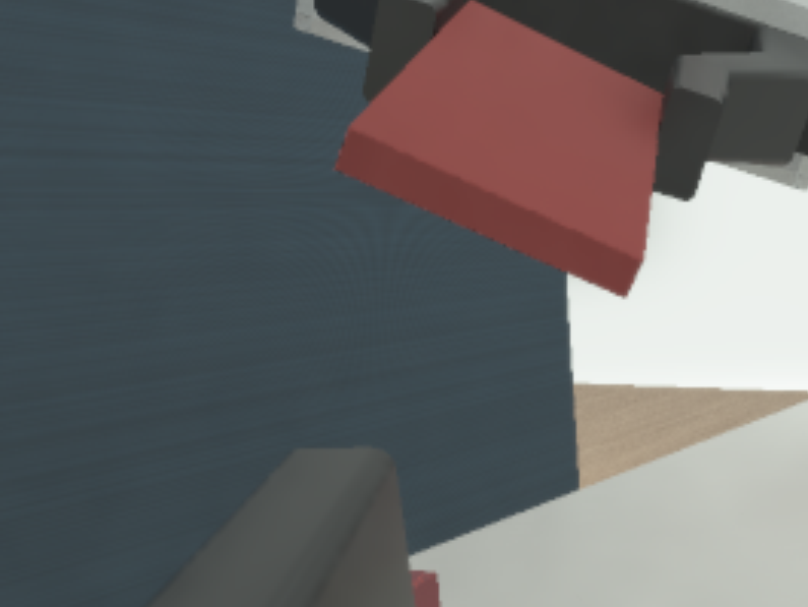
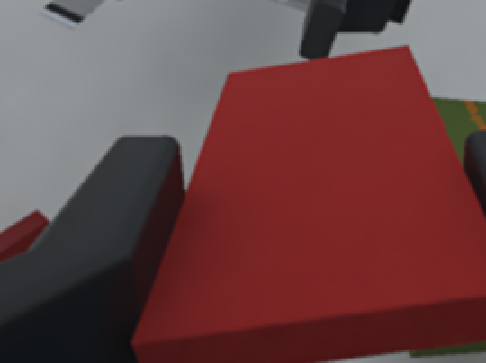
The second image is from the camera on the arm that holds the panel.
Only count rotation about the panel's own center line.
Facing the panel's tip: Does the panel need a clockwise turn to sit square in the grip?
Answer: no
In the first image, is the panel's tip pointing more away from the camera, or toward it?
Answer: toward
